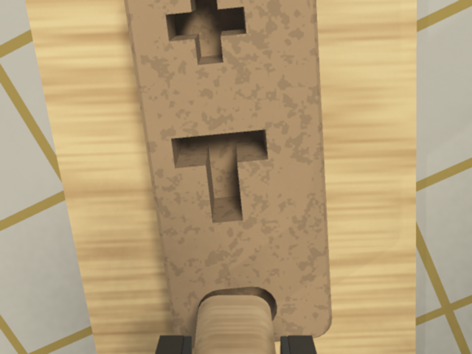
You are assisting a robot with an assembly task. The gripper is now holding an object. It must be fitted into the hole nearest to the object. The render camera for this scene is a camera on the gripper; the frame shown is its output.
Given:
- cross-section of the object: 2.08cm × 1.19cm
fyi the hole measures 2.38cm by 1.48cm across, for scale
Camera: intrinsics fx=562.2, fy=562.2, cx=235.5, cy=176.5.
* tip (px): [234, 313]
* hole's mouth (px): [237, 310]
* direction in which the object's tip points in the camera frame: [-0.01, -0.31, 0.95]
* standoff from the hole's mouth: 6.4 mm
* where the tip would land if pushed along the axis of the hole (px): [234, 302]
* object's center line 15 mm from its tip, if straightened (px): [234, 344]
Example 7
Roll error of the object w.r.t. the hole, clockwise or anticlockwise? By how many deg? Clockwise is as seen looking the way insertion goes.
clockwise, 6°
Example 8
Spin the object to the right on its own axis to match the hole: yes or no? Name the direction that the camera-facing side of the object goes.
no
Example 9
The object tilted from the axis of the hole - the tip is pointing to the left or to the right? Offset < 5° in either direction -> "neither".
neither
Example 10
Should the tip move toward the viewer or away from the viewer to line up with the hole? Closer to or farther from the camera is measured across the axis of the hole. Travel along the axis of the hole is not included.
away
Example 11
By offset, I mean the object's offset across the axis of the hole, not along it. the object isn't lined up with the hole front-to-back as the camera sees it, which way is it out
forward, toward the camera
